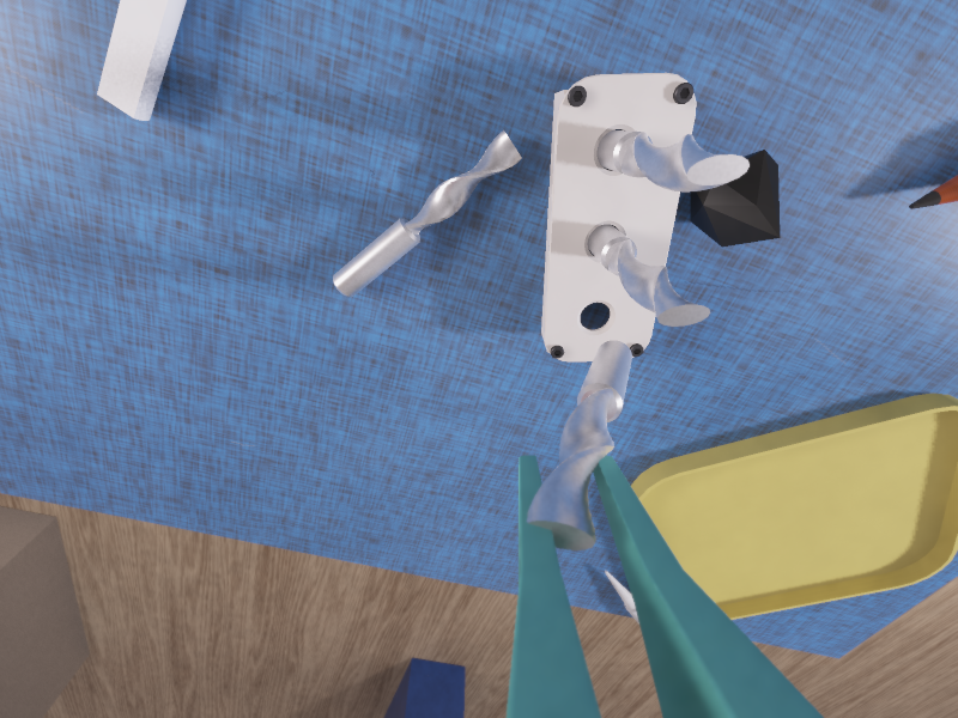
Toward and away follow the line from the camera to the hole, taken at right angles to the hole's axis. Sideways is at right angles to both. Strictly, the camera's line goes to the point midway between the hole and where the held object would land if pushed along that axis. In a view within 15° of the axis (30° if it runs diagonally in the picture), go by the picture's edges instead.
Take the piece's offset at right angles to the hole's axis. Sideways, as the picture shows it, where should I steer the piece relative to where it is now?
Further right

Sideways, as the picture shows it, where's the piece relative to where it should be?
Too far left

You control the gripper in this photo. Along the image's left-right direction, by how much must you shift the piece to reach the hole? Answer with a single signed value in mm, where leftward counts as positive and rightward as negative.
-1.2 mm

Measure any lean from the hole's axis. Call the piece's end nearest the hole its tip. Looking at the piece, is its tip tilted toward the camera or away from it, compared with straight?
away

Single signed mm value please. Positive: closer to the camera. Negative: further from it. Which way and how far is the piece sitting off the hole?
-1.6

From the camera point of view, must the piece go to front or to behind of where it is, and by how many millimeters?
To front, 1.6 mm

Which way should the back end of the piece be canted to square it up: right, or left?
It should be canted right.

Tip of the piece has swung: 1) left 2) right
2

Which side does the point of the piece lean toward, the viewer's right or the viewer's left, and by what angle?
The viewer's right, 14.0°
